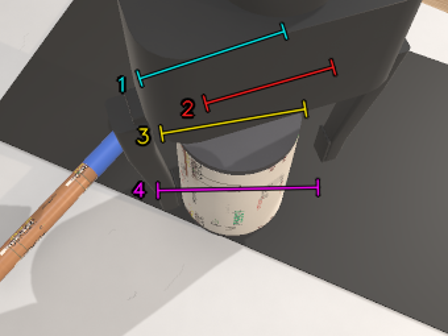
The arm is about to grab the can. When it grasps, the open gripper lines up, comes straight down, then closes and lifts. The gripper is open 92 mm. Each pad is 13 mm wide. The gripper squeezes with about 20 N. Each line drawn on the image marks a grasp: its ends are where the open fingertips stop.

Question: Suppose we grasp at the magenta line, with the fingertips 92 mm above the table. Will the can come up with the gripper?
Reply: No
